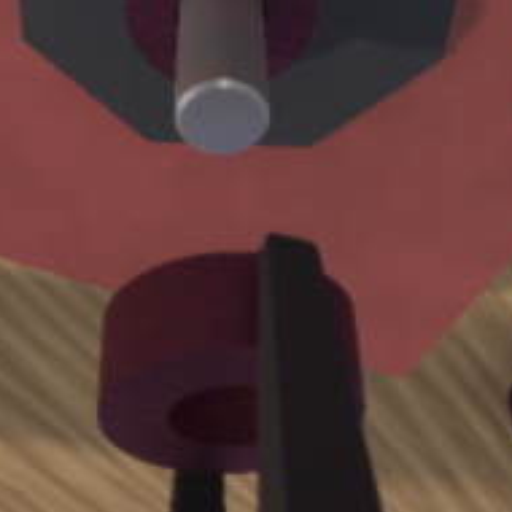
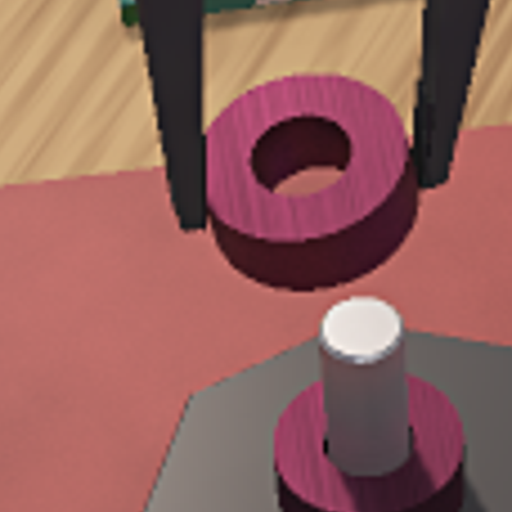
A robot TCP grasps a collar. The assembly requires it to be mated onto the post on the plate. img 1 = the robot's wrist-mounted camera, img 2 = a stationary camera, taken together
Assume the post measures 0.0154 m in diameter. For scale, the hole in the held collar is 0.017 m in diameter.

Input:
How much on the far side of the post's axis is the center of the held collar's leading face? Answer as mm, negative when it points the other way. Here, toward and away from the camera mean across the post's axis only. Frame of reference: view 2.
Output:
-4

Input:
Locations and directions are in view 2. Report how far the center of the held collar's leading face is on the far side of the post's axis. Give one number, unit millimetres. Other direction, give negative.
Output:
-4

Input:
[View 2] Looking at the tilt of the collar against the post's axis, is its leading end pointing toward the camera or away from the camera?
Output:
away

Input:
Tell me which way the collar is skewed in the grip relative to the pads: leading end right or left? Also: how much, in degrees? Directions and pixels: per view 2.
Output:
right, 13 degrees

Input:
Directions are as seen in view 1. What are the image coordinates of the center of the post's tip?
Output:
(222, 121)

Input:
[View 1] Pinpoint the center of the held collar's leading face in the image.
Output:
(229, 324)

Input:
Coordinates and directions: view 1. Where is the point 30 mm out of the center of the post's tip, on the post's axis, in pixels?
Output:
(223, 254)

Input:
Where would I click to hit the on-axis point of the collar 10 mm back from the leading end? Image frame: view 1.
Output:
(231, 388)

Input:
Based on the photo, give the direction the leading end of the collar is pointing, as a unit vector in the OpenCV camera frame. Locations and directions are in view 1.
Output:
[-0.05, -0.77, 0.64]

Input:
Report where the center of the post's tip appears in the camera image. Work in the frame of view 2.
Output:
(361, 326)

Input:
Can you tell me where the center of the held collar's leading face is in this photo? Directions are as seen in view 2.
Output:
(316, 207)

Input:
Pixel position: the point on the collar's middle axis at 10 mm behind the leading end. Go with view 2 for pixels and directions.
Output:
(305, 171)

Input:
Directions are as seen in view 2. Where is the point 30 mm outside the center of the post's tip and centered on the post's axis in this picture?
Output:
(353, 210)

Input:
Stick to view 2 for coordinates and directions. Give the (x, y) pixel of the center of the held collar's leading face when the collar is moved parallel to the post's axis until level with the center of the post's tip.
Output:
(326, 348)

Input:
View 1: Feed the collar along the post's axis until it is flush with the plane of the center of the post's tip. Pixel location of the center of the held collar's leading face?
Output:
(227, 158)

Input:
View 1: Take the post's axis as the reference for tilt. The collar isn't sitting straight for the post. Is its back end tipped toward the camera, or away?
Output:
Away

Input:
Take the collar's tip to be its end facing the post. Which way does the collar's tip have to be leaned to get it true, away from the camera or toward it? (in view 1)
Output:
Away
